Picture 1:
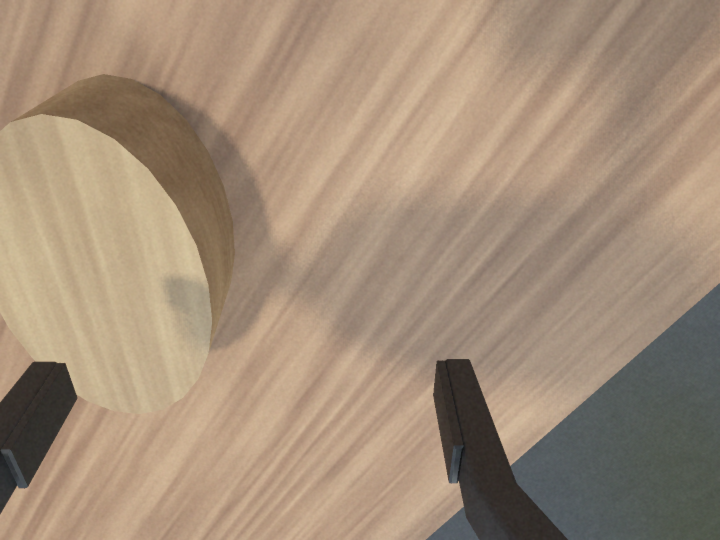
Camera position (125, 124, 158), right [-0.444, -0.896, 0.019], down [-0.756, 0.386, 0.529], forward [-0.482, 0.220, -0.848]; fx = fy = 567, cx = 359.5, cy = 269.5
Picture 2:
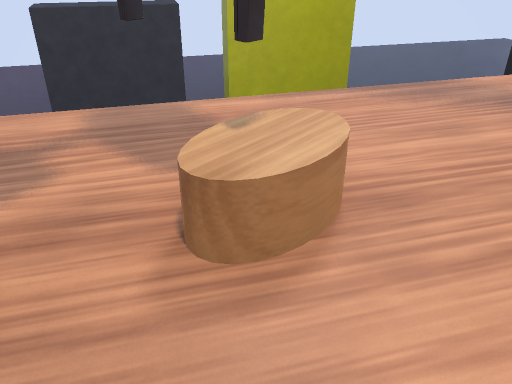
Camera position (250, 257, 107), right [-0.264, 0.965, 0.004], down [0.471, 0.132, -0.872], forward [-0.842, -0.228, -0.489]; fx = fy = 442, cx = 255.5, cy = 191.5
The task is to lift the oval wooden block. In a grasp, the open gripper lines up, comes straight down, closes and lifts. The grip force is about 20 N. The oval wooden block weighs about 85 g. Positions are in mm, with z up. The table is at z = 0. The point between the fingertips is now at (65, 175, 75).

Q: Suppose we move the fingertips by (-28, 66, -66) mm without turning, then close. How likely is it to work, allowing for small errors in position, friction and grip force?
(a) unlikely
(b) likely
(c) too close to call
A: a

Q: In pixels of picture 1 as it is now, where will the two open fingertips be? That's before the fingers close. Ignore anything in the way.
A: (56, 366) and (262, 364)
